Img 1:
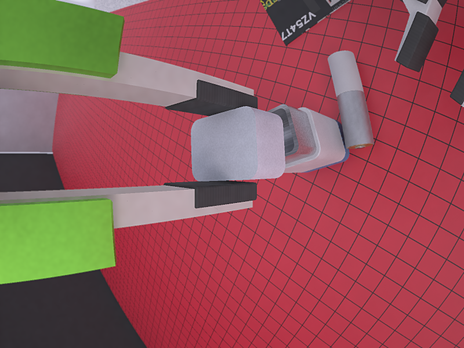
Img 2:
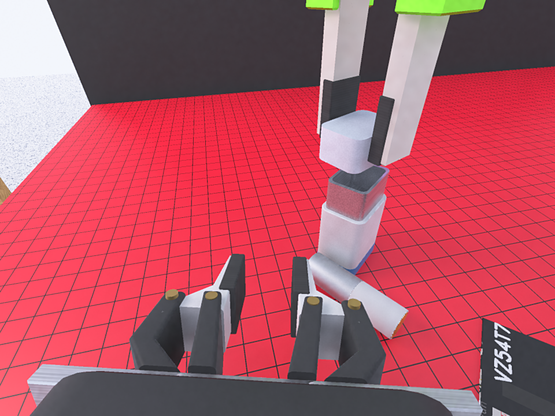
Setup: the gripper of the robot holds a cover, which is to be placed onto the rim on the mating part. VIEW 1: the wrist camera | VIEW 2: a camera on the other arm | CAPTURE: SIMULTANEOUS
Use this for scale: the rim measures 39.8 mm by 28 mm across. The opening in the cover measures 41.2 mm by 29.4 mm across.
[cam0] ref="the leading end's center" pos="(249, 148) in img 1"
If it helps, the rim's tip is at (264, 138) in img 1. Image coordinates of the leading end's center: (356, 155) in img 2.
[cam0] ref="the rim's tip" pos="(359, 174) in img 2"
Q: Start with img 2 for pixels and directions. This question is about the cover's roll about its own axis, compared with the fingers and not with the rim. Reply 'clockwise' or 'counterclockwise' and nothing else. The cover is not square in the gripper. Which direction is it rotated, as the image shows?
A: counterclockwise

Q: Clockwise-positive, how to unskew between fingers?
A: +4°

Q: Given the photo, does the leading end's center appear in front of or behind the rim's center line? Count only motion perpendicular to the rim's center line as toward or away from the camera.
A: behind

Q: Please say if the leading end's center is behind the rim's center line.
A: yes

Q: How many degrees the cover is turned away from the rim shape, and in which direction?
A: 12° clockwise

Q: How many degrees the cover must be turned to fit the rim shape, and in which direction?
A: 12° counterclockwise
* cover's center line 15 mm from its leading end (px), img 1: (230, 147)
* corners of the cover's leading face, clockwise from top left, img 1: (219, 126), (282, 111), (286, 177), (221, 180)
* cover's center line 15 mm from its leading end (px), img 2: (359, 133)
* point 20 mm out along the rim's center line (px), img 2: (364, 147)
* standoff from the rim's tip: 11.3 mm
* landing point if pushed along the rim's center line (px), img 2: (353, 170)
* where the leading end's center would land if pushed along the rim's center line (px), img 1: (262, 150)
